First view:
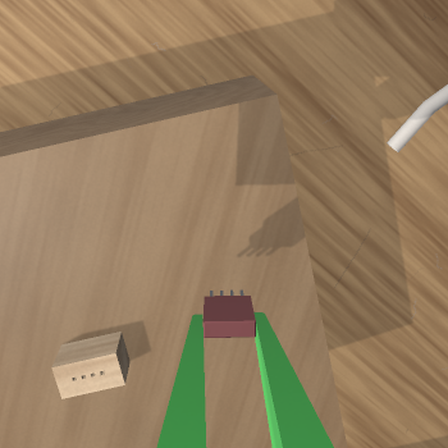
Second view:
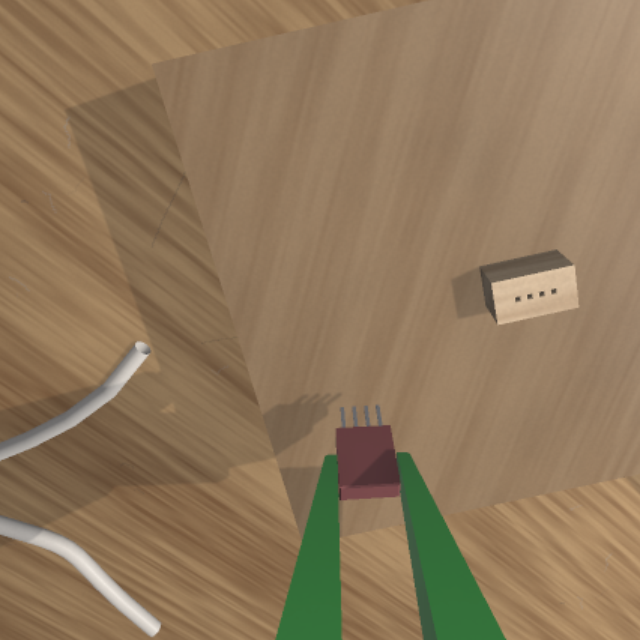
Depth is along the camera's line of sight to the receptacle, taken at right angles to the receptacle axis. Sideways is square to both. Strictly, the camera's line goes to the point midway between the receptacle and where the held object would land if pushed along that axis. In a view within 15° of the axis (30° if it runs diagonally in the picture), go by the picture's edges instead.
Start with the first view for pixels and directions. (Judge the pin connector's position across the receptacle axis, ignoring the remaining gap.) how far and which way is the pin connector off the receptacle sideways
33 mm right
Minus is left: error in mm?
33 mm
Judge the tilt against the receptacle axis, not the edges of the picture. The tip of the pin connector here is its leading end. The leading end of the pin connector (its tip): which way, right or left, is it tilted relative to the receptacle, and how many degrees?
Right, 2.9°
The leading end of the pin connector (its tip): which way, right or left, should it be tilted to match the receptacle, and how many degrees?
Left, 2.9°
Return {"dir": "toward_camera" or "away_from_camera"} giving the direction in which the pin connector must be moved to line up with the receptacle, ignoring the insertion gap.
{"dir": "away_from_camera"}
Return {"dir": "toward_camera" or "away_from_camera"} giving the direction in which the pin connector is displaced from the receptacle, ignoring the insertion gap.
{"dir": "toward_camera"}
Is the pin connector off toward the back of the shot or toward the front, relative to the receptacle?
Toward the front
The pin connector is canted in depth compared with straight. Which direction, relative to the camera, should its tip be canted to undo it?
Toward the camera
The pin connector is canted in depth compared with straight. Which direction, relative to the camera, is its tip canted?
Away from the camera
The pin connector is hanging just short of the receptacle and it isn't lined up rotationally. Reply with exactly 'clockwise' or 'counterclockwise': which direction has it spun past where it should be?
clockwise
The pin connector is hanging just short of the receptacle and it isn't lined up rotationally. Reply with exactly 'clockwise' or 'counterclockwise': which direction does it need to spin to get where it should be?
counterclockwise
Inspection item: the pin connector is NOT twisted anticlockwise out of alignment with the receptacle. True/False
True
